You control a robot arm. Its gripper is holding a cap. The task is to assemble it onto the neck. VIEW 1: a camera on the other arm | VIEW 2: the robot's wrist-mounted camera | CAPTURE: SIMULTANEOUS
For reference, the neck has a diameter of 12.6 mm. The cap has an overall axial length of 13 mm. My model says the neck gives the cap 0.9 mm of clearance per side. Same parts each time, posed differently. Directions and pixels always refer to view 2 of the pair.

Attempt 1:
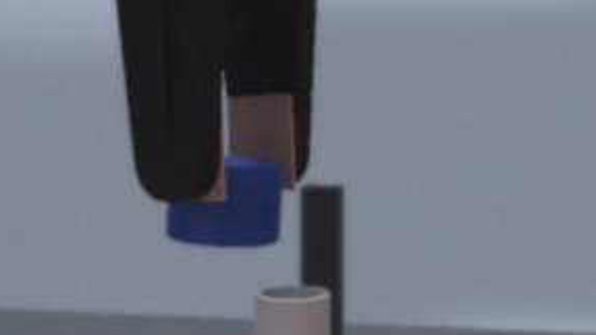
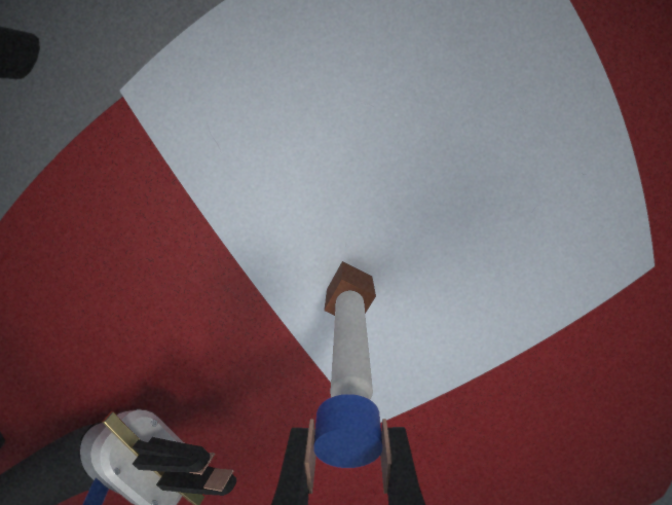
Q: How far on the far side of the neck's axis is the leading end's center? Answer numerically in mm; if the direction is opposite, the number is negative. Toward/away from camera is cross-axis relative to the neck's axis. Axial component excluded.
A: -13

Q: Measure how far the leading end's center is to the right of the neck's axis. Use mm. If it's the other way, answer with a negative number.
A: -1

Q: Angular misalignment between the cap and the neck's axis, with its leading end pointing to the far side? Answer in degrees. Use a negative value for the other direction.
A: -4

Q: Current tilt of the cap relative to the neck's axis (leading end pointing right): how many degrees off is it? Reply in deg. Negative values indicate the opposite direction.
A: 0

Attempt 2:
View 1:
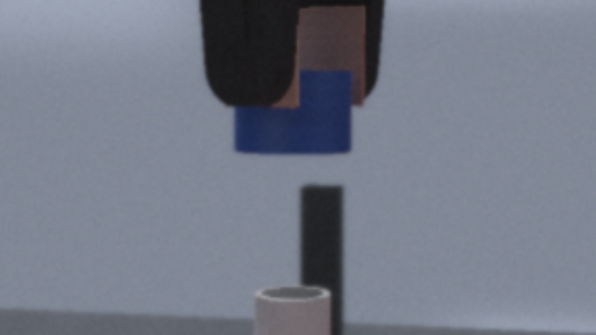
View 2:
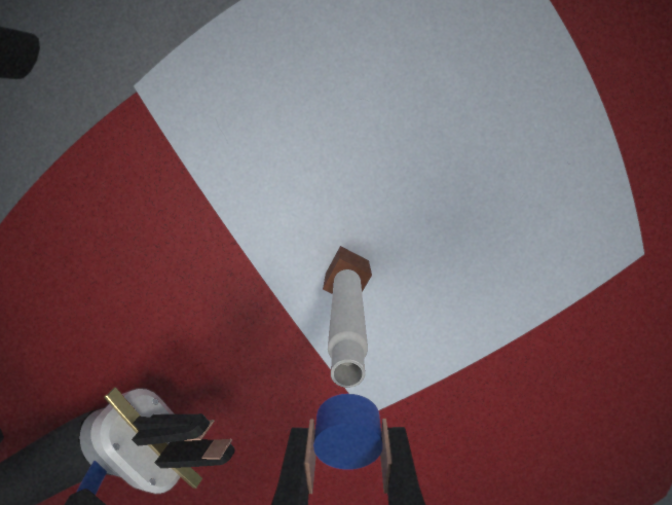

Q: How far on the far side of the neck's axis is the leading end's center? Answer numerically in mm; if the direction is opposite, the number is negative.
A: 0

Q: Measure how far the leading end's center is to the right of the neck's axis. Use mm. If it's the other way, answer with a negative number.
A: 0

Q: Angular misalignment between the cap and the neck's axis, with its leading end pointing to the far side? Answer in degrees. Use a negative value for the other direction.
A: 0

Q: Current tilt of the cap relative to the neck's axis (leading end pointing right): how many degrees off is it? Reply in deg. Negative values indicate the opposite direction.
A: 0

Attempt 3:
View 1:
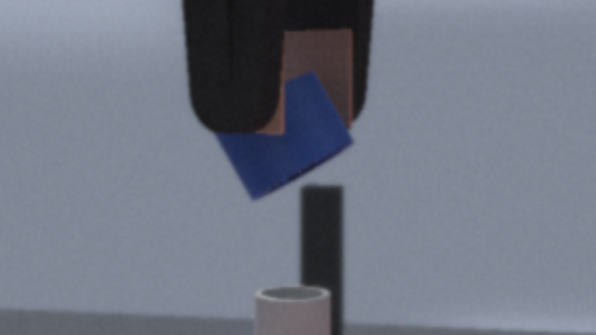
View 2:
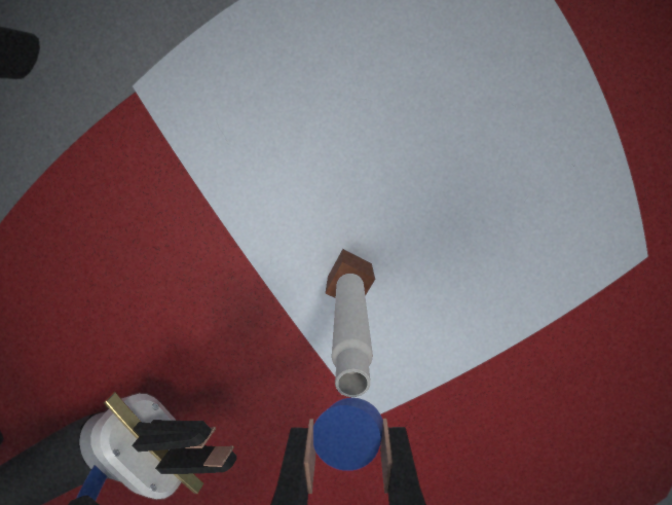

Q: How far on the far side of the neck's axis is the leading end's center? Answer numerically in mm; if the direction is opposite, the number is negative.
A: 2

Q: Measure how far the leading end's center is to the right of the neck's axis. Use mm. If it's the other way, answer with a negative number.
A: 0

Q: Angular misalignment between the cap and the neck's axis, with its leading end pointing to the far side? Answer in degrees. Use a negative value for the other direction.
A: 30

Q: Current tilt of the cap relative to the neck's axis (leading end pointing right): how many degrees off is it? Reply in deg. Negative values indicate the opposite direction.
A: 9

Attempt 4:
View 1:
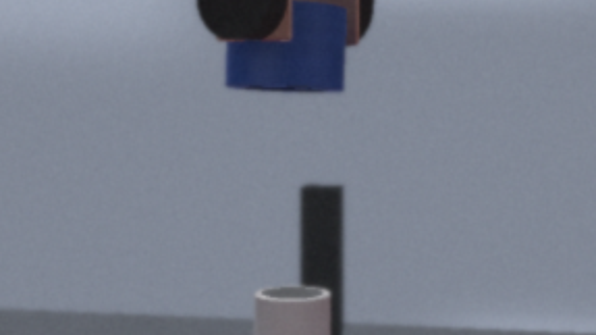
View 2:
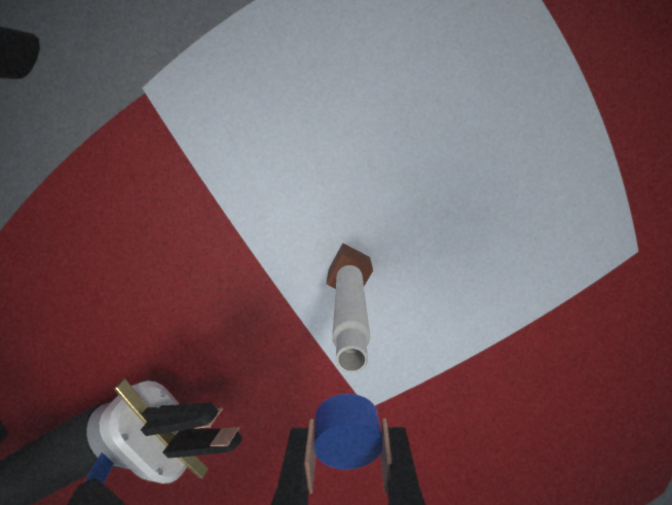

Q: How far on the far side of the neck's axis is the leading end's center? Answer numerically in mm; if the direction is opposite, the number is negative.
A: 0

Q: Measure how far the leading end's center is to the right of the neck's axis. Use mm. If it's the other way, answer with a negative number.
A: -2

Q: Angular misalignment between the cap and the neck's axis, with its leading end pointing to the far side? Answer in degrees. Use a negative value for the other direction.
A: 0

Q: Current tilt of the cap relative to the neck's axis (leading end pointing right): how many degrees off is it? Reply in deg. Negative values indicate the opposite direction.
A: -3

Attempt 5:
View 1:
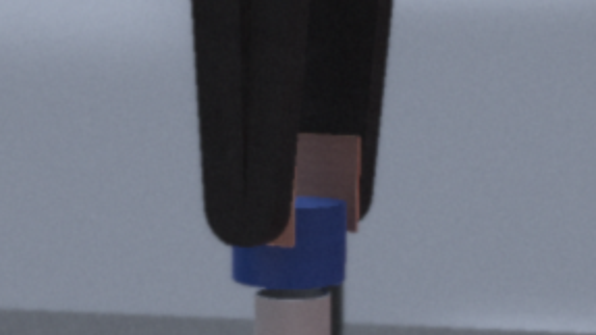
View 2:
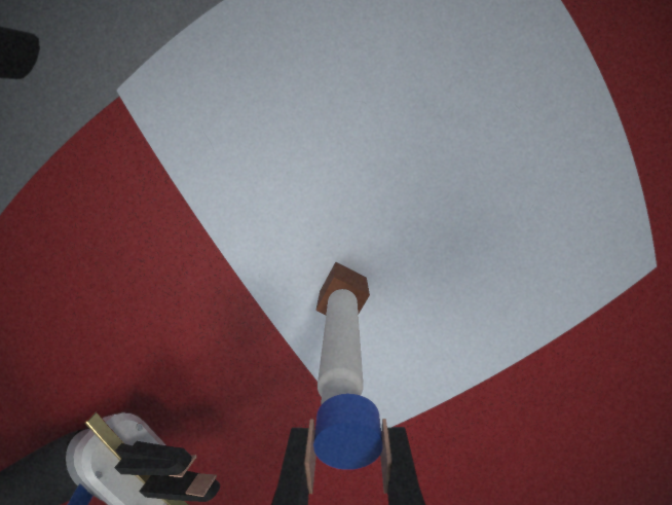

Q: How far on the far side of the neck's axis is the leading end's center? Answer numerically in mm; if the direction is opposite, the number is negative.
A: -3

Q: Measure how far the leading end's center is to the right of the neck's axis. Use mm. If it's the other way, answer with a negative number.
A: 3

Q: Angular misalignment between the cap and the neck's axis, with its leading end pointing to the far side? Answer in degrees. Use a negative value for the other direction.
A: 0

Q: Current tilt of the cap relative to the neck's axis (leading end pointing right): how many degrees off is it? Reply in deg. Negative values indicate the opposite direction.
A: 0
